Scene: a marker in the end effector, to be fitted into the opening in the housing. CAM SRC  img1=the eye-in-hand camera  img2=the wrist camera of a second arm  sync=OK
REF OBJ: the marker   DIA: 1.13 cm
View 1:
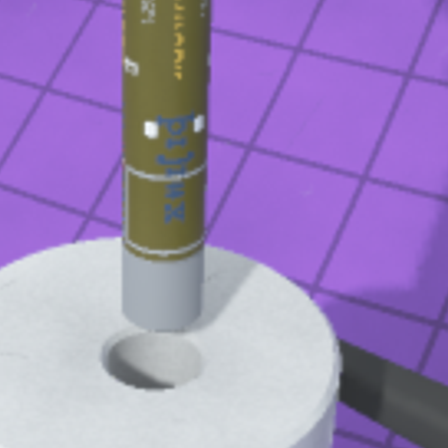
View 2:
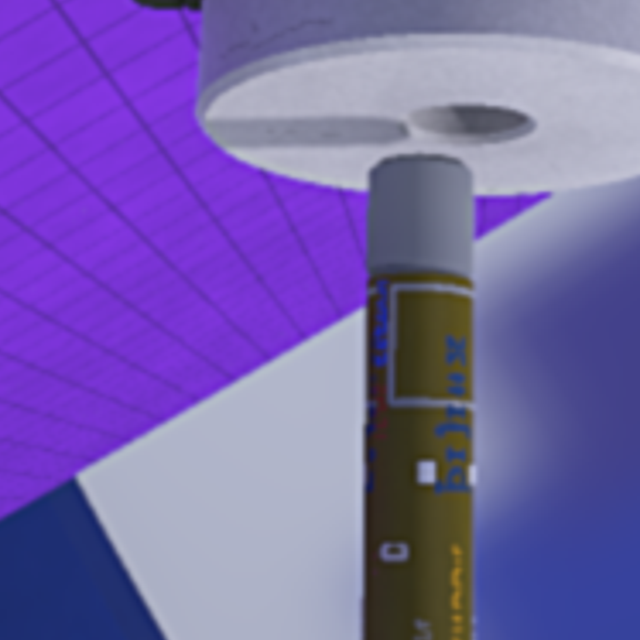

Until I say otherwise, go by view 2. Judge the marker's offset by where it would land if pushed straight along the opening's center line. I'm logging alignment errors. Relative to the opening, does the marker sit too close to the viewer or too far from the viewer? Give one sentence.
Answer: It sits too far from the viewer.

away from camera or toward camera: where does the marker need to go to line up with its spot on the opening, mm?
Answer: toward camera, 1.9 mm

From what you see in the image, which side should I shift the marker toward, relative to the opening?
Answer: The right

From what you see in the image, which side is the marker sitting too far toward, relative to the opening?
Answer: The left
